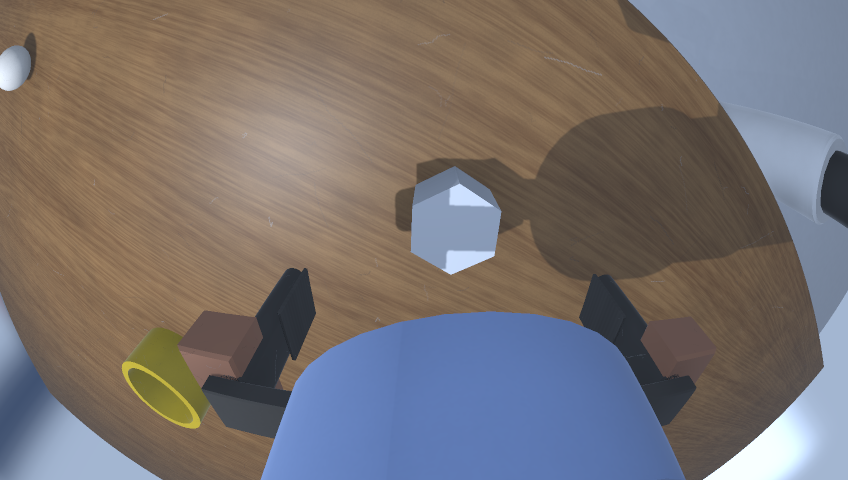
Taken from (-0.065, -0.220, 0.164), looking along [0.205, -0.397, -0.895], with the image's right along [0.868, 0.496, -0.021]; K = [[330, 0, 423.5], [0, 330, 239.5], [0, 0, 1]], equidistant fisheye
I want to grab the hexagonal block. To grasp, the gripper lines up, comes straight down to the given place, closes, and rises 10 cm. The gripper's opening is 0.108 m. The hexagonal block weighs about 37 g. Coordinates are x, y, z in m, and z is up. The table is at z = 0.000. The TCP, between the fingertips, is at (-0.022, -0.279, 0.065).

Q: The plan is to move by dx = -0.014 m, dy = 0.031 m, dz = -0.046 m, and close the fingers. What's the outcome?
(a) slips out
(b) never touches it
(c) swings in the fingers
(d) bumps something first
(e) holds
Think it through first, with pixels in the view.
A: Open fingertips: (340, 172) and (568, 180)
Their height above the table: 0.019 m
Way in: clear.
The fingers overlap it by 0.012 m from their tips.
They meet a corner or a slope.
That's too steep for friction to hold.
Answer: a

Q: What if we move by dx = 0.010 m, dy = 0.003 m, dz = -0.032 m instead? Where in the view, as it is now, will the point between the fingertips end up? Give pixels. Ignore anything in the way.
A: (469, 259)

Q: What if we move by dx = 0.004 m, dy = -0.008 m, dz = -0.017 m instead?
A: (449, 289)

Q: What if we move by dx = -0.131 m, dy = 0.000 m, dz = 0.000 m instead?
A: (157, 142)

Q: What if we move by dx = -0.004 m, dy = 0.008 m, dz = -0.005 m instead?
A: (454, 270)
